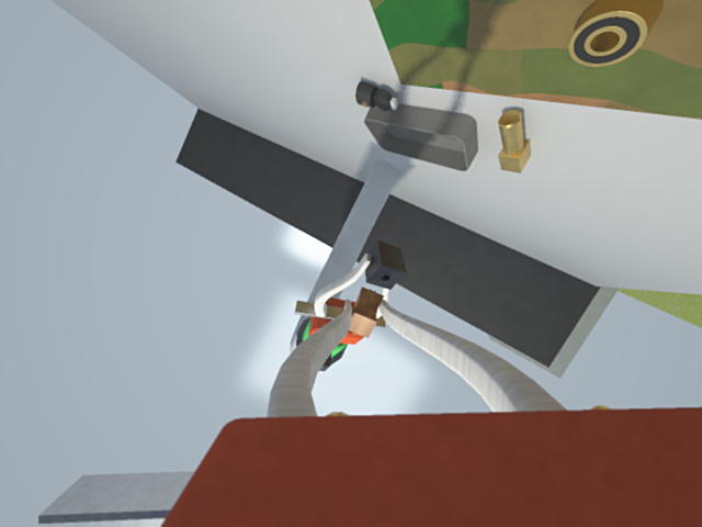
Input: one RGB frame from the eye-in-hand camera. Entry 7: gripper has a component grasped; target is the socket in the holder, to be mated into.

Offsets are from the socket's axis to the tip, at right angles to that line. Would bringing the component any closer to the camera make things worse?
No

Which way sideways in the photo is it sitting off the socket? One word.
left

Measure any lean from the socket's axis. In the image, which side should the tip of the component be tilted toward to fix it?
Left

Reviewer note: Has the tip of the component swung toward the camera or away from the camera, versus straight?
The tip has swung 12° away from the camera.
